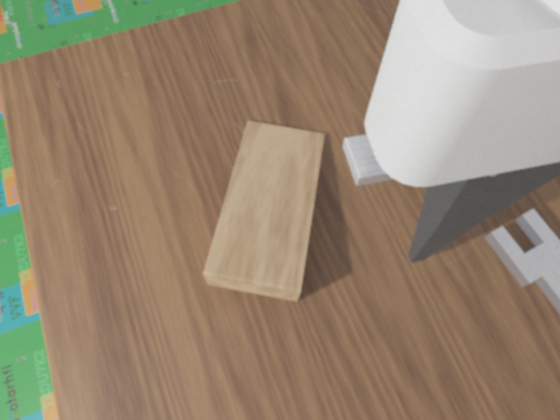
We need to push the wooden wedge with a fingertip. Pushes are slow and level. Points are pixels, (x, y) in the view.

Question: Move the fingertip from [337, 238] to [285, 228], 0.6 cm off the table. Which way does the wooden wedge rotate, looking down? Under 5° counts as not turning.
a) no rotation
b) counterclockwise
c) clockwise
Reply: a
